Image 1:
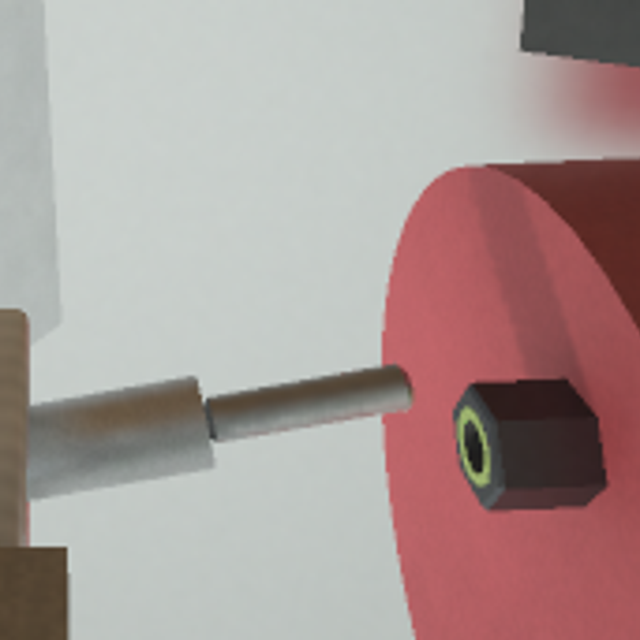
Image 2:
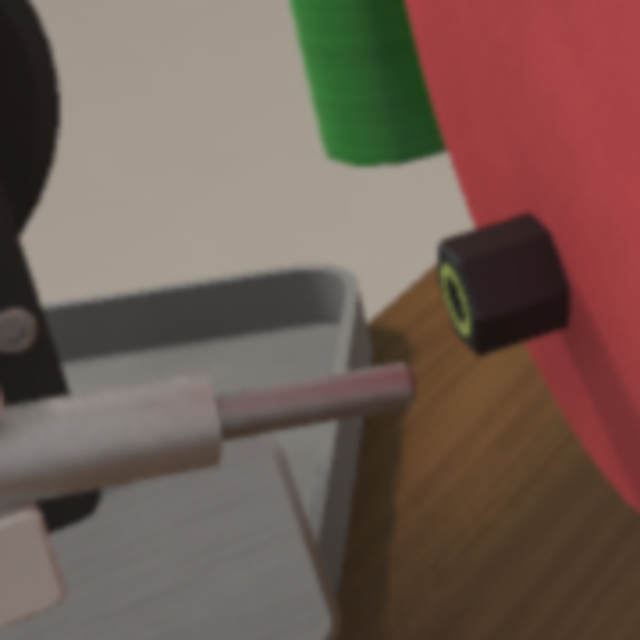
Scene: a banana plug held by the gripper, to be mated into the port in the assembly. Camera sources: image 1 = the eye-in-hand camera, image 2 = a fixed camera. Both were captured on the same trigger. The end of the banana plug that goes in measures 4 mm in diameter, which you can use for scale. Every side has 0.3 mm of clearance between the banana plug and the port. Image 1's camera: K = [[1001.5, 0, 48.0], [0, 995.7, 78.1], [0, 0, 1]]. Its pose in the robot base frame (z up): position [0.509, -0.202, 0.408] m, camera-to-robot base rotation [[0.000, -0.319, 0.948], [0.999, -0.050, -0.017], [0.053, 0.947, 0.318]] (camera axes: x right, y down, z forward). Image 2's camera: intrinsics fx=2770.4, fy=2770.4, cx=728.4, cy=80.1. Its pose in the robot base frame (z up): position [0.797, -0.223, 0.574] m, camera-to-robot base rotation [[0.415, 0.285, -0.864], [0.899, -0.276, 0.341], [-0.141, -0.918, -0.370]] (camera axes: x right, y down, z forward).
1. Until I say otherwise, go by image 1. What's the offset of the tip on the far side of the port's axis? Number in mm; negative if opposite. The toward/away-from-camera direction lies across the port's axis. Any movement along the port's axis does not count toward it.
-2.8

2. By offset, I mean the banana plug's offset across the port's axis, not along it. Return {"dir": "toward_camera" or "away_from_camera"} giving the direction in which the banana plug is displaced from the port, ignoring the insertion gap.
{"dir": "toward_camera"}

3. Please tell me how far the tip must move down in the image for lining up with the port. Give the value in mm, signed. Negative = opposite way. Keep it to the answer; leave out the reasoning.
5.3

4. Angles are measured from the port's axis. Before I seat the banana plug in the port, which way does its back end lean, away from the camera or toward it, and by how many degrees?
Away from the camera, by 6 degrees.

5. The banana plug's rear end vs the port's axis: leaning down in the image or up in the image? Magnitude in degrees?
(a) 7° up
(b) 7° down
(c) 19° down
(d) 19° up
b

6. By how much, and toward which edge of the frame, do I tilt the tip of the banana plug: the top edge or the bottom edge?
7° toward the bottom edge
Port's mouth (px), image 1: (473, 446)
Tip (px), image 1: (408, 385)
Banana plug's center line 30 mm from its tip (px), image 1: (73, 444)
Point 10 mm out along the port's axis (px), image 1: (360, 451)
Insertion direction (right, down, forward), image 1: [1.00, -0.05, -0.02]
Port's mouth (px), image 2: (456, 299)
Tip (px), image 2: (411, 384)
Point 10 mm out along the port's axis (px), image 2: (348, 334)
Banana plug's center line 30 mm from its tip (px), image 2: (67, 444)
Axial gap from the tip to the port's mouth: 5.7 mm
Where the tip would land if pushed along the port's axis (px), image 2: (472, 363)
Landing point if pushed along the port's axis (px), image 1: (474, 382)

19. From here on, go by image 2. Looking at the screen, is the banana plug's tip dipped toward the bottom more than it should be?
Yes

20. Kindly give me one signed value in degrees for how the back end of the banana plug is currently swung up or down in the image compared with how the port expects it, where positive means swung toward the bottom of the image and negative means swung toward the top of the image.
-8°
